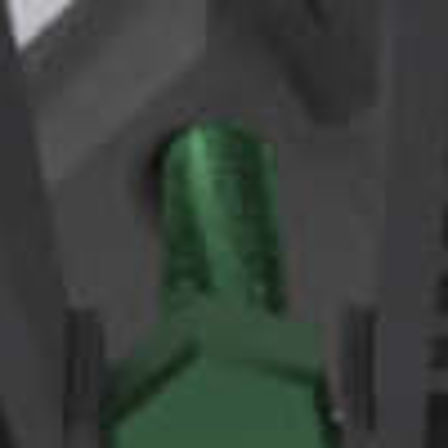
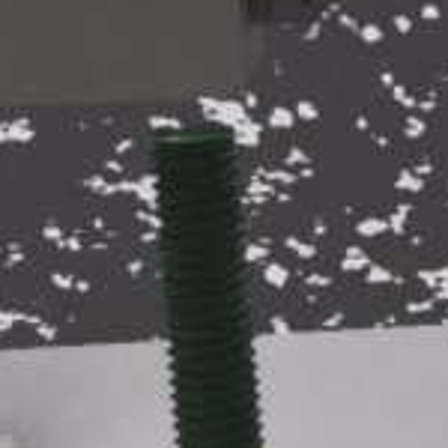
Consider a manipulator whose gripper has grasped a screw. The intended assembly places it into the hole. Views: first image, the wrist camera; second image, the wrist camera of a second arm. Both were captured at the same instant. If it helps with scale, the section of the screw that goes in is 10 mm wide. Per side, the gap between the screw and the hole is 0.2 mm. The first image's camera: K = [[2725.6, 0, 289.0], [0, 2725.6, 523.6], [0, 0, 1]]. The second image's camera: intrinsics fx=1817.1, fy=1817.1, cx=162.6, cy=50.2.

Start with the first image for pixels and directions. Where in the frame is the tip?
(222, 172)
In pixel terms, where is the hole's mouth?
(200, 187)
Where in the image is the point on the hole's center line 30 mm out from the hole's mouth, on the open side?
(184, 326)
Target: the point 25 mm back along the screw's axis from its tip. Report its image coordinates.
(223, 280)
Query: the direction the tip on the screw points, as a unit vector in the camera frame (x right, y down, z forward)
[-0.03, -0.46, 0.89]
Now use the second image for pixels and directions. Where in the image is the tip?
(191, 129)
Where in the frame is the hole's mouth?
(156, 93)
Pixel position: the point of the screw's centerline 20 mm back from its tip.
(207, 315)
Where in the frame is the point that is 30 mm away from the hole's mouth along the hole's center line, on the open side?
(169, 371)
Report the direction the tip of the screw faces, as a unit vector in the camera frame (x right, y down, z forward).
[-0.09, -0.99, -0.06]
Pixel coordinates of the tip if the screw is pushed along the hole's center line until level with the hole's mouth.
(189, 92)
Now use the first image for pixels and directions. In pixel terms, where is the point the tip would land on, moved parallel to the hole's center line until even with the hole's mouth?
(224, 156)
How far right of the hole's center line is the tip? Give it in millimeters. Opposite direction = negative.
1.8
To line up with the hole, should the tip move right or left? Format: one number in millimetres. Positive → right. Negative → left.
-1.8
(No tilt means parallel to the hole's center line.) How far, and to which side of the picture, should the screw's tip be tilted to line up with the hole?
2° to the right
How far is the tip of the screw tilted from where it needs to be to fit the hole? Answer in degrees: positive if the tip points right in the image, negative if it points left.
-2°
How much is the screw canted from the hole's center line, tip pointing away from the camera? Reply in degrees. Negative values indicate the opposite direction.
2
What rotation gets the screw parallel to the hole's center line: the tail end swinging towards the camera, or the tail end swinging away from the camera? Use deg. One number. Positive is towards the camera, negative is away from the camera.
-2
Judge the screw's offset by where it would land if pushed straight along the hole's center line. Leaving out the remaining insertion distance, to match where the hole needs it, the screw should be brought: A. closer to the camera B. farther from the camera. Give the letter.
B
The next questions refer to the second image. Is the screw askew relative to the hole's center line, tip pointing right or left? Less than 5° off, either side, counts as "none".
none
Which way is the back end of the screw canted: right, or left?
It's canted right.
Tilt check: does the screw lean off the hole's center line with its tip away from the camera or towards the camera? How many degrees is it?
0°
